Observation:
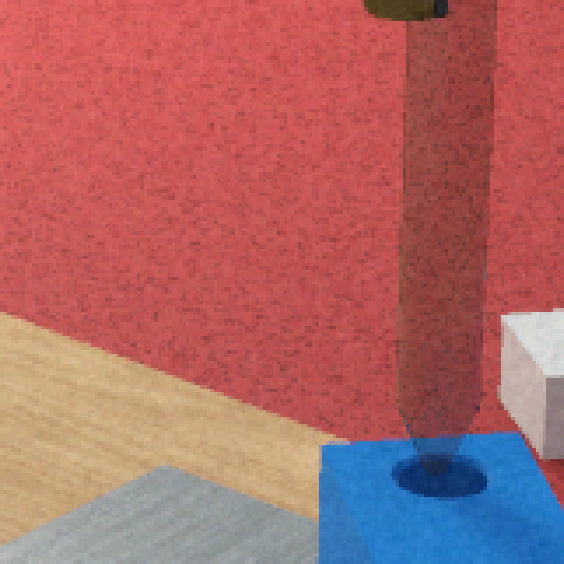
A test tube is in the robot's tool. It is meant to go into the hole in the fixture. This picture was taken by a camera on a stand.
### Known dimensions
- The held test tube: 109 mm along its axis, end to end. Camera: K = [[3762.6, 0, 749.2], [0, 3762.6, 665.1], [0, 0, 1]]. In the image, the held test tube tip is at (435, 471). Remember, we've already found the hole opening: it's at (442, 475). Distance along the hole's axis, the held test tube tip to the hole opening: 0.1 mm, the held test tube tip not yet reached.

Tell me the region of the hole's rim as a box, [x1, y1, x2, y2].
[397, 455, 488, 496]
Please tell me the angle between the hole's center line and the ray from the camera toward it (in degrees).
64
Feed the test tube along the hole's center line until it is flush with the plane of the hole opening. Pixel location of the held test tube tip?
(435, 471)
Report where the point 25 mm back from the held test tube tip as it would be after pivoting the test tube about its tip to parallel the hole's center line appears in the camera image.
(440, 341)
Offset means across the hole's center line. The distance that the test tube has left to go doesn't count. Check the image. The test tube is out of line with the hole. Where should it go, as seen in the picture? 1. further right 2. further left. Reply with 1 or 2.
1
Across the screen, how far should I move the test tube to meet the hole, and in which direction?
1.2 mm to the right
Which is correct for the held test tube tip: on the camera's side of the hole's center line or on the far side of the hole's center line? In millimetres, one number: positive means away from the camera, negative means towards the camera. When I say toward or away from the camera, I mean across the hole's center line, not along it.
1.6
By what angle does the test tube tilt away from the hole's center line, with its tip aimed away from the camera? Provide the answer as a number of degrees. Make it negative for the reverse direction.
0
